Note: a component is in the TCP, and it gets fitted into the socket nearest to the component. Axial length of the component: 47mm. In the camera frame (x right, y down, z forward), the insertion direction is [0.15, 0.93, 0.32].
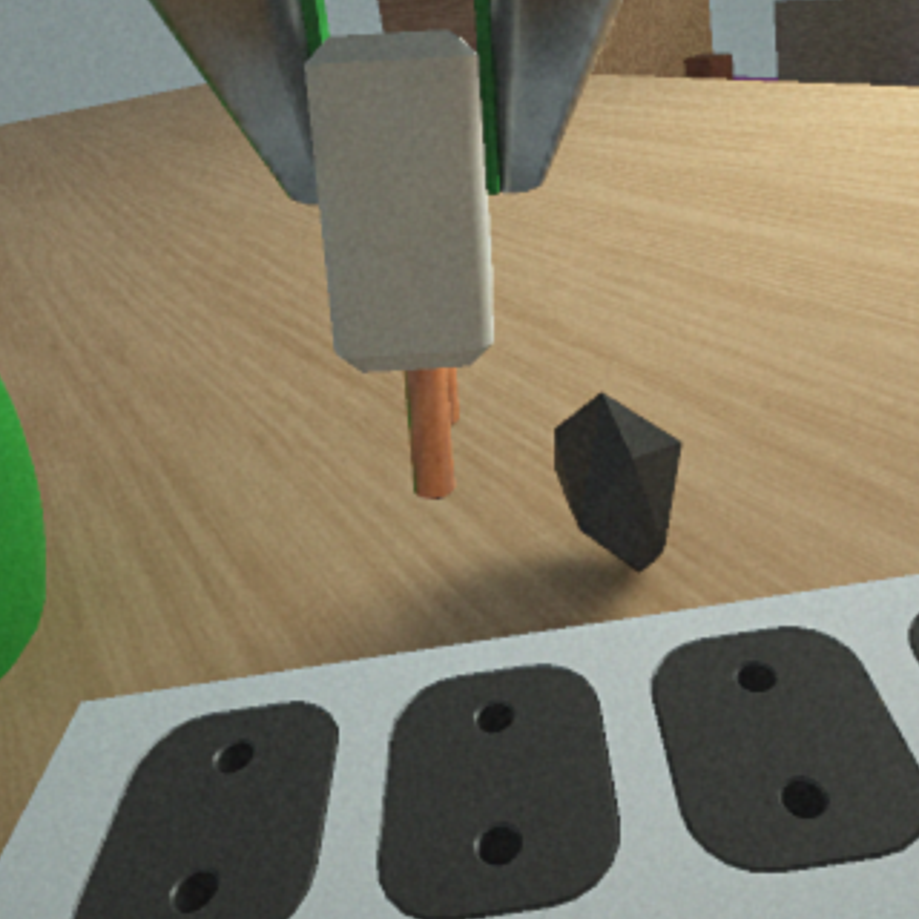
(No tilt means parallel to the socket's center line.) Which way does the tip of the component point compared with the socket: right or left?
Left

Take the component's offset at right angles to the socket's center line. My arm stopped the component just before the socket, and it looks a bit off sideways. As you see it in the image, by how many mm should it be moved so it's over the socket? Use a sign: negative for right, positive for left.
+0.8 mm

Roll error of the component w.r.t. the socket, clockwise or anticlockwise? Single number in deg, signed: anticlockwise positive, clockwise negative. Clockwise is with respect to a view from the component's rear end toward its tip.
0

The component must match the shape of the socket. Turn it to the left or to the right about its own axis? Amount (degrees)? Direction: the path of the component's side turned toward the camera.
0°

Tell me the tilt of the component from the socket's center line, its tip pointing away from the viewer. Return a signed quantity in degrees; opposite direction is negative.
-5

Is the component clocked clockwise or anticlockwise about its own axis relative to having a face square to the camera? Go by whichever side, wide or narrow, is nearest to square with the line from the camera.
clockwise

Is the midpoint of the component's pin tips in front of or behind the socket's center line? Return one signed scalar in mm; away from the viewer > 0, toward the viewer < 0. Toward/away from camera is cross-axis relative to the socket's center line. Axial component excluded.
+4.4

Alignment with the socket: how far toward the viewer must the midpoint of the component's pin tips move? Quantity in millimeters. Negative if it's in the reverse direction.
+4.4
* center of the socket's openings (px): (496, 774)
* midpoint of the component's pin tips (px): (439, 454)
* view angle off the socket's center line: 43°

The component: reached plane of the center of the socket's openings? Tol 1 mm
no
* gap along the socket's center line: 43.9 mm
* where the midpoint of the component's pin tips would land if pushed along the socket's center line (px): (497, 745)
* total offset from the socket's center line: 4.5 mm
